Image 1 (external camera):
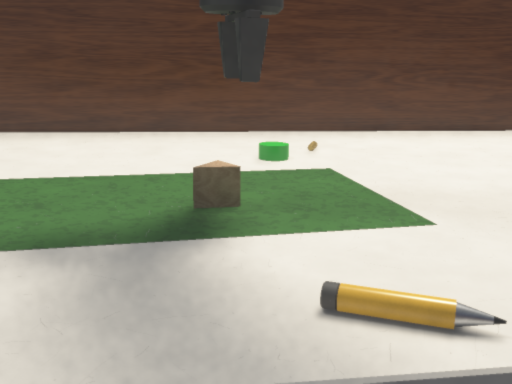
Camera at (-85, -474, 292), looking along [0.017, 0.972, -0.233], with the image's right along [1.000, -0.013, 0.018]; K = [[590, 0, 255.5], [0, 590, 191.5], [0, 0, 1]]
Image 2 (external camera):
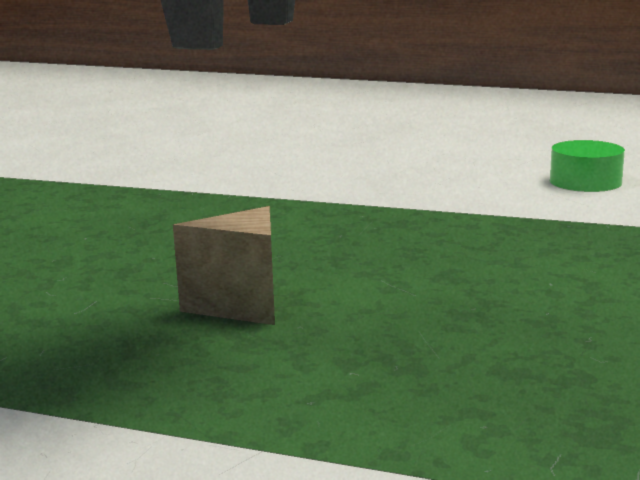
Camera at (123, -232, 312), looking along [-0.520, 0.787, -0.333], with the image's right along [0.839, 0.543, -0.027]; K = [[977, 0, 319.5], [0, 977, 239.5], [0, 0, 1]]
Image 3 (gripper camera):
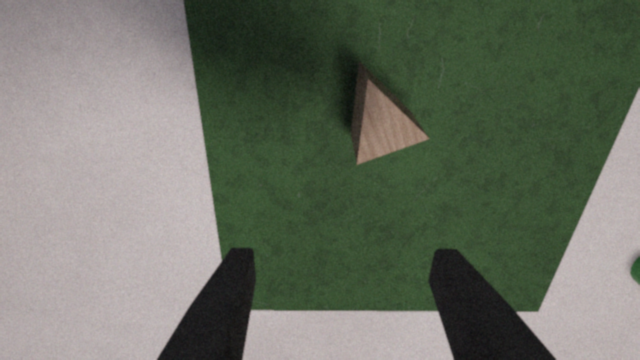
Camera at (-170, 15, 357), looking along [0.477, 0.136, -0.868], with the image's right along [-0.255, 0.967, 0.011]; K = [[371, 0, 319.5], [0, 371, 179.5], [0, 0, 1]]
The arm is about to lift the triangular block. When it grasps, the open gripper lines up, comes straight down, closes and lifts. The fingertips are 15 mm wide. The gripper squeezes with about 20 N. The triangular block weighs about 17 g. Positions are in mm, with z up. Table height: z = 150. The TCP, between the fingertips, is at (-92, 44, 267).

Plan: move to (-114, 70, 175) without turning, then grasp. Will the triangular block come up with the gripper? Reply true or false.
true
